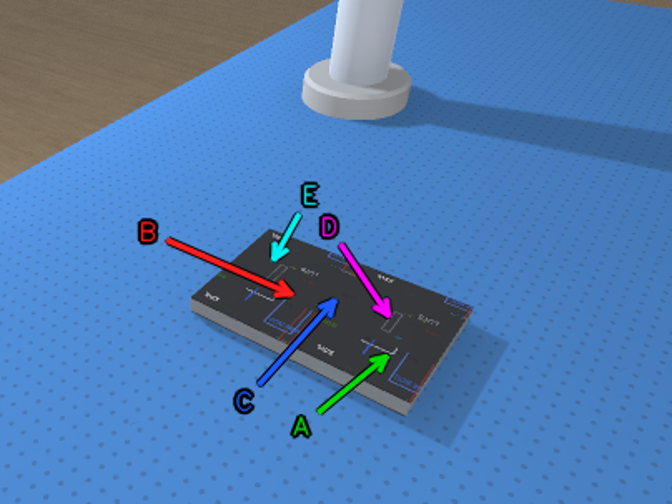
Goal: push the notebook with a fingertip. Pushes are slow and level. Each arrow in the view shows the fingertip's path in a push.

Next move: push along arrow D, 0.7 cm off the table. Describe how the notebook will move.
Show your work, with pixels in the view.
The push goes from [341, 245] to [388, 314].
In the view, it goes mostly down.
The center of mass is at [327, 309].
The push's line passes right of the center of mass.
Pushing down, right of the center of mass, turns it clockwise.
Answer: It slides, and turns clockwise by about 20° (seen from above).
